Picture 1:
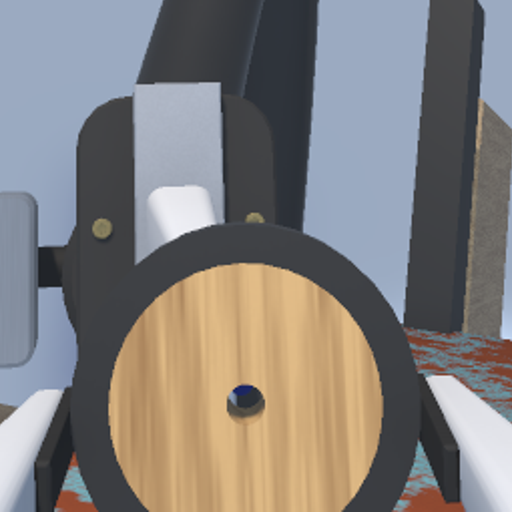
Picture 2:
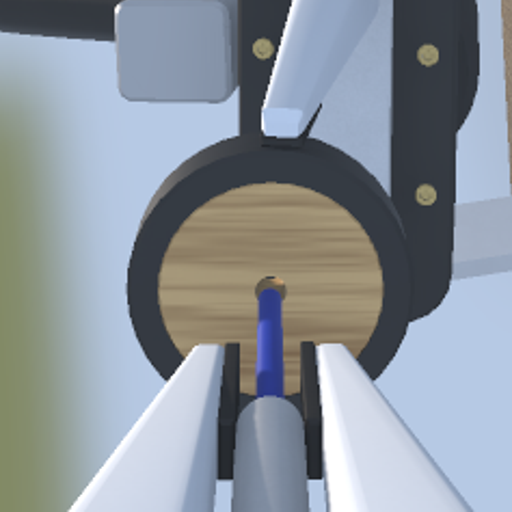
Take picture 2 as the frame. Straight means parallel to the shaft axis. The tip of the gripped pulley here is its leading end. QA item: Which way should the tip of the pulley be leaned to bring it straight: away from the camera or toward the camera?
The tip should be leaned 7° toward the camera.
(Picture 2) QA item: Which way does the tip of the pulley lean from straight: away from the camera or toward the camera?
The tip leans 7° away from the camera.
